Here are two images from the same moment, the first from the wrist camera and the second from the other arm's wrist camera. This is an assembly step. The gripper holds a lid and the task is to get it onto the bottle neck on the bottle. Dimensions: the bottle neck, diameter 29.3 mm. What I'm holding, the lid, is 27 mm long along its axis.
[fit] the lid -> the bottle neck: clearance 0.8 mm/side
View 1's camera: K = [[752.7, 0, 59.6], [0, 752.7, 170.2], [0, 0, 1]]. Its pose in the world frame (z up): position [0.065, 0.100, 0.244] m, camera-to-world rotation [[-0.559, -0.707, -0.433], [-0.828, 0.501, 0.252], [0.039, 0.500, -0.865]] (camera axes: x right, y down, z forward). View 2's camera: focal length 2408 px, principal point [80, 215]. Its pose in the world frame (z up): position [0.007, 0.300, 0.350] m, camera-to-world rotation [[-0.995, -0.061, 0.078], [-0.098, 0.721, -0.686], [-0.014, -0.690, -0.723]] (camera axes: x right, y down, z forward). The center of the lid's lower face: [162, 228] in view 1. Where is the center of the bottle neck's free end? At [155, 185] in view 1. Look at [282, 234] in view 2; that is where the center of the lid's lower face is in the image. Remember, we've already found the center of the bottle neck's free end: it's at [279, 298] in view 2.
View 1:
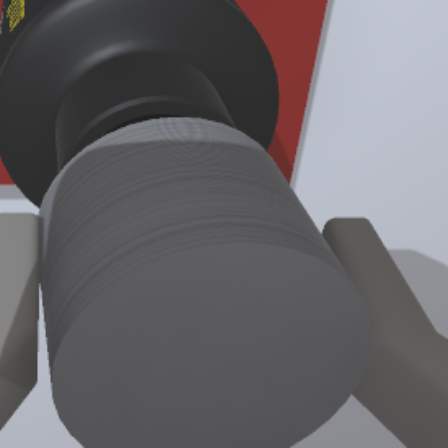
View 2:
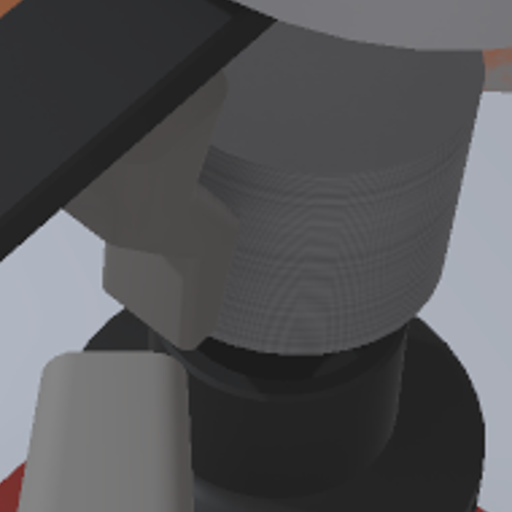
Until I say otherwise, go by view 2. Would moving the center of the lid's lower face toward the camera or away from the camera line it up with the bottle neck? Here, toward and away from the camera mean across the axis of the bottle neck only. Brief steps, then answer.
View 2: leading end at [282, 234], bottle neck at [279, 298]
View 1: leading end at [162, 228], bottle neck at [155, 185]
Let g be the gap along the axis, d the offset away from view 2's camera, and s the offset to the right in view 2
s ≈ -0.1 mm
In view 2 it looks 7.0 mm out along the axis: 0.67 g + 0.75 d = 7.0
In view 1 it looks -0.7 mm across the axis (right is positive): 0.96 d + 0.28 s = -0.7
Solving: g = 11.2 mm, d = -0.7 mm
Answer: away
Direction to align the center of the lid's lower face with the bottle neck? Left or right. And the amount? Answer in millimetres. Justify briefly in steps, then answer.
Leading end at [282, 234], bottle neck at [279, 298]
Gap along the axis ≈ 11.3 mm
Pushed straight on, it lands at [278, 303]
Its miss has a component of 0.9 px left
Scale that way ≈ 8.89 px/mm
Offset = 0.9 / 8.89 = 0.1 mm
Answer: right, 0.1 mm
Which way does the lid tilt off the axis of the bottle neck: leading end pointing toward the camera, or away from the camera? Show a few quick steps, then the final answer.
If it were straight, the lid would be seen about 43° from end-on
It's seen about 45° from end-on
Its tail end leans 45 - 43 = 2° away from the camera, so its leading end points toward the camera
Answer: toward
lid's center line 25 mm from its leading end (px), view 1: [208, 361]
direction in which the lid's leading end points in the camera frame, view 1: [-0.09, -0.53, 0.85]
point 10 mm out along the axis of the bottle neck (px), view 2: [283, 238]
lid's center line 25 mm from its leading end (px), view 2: [308, 63]
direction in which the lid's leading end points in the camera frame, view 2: [-0.04, 0.70, 0.71]
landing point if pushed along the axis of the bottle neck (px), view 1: [150, 186]
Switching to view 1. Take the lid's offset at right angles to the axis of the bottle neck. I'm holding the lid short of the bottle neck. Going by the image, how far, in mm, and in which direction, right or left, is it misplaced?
0.7 mm, left
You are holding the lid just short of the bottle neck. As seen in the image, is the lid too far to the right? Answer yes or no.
No
